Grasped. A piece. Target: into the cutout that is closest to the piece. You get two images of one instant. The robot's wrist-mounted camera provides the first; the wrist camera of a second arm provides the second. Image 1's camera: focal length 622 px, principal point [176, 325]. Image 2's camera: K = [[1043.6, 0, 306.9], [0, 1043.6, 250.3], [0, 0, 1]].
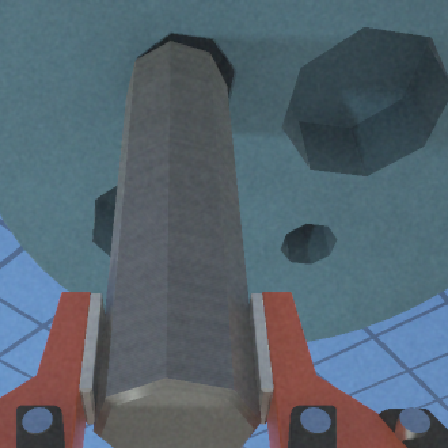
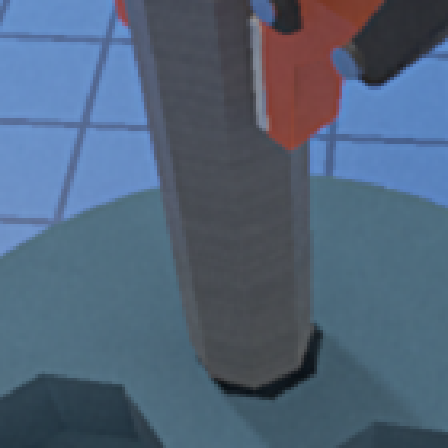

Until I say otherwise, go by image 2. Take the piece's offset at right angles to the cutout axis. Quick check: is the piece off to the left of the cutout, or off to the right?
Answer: It's off to the left.
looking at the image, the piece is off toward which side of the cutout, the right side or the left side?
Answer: the left side
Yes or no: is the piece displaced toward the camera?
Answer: No
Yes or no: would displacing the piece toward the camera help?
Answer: Yes
